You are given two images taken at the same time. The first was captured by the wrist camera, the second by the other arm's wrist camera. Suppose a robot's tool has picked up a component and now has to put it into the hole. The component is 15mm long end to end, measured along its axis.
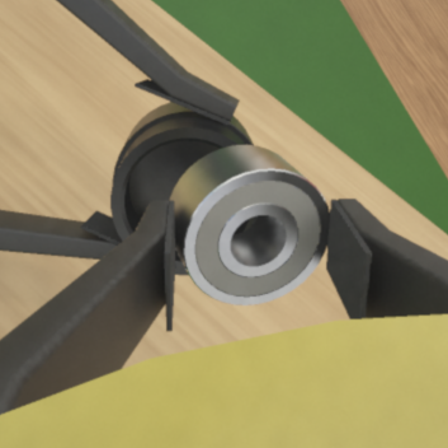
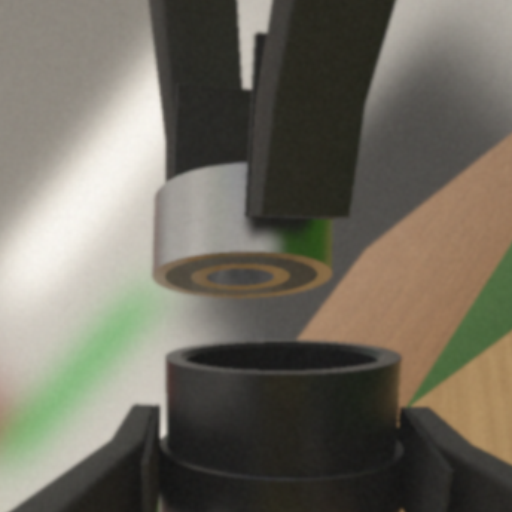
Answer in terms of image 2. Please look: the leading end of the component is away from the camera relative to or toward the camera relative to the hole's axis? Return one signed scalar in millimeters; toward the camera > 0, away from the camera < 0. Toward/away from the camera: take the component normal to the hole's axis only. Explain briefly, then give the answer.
Image 2: leading end at (239, 277), hole at (278, 354)
Image 1: leading end at (234, 211), hole at (187, 204)
Let g be the gap along the axis, d the offset away from image 2's camera, and s the offset to the right in image 2
s ≈ -7.2 mm
In image 2 it looks 14.5 mm out along the axis: 0.99 g + 0.15 d = 14.5
In image 1 it looks 11.3 mm across the axis (right is positive): 0.9 d - 0.43 s = 11.3
Solving: g = 13.3 mm, d = 9.1 mm
So: -9.1
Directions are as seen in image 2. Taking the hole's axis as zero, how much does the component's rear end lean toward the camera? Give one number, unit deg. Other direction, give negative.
-17
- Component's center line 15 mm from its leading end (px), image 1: (258, 240)
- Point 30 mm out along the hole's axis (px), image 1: (186, 245)
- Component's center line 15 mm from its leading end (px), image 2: (241, 199)
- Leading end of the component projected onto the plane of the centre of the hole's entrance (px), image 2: (239, 347)
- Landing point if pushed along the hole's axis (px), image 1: (231, 195)
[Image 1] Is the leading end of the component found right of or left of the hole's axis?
Right
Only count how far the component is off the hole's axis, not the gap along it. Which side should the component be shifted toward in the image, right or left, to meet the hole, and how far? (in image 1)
Left, 11.5 mm
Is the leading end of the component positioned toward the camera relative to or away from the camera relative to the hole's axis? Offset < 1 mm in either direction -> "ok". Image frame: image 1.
Toward
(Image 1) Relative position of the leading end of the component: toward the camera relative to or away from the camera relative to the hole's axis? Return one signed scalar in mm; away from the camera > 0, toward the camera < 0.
-1.3
